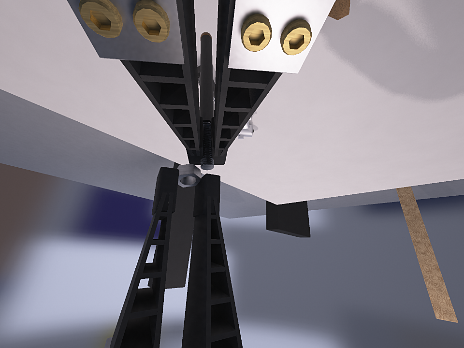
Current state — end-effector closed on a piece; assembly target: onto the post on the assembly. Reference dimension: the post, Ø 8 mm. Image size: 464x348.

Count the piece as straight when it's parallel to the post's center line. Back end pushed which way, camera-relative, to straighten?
Away from the camera.

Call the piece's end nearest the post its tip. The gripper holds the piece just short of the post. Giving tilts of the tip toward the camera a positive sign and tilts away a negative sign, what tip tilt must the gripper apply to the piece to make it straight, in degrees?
+11.5°

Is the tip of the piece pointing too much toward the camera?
No

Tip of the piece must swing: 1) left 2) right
2

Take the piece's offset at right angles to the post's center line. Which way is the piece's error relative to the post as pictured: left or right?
Left

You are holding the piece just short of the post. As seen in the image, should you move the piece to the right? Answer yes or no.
Yes

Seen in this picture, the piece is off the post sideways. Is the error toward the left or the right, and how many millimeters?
Toward the left, 11 mm
